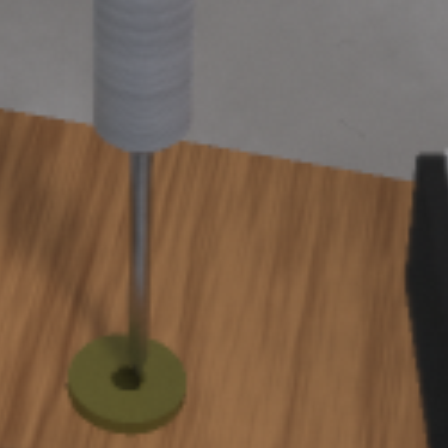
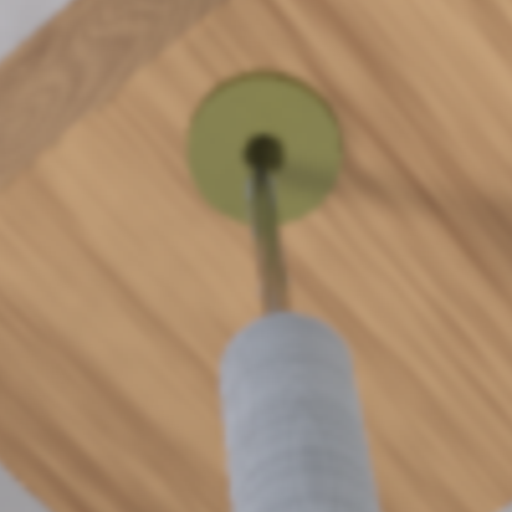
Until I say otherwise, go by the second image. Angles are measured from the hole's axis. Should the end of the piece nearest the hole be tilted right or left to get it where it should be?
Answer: right
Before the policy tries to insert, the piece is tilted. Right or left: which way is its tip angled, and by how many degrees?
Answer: Left, 5 degrees
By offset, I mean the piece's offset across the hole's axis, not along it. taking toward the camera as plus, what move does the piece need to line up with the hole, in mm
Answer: +1.1 mm
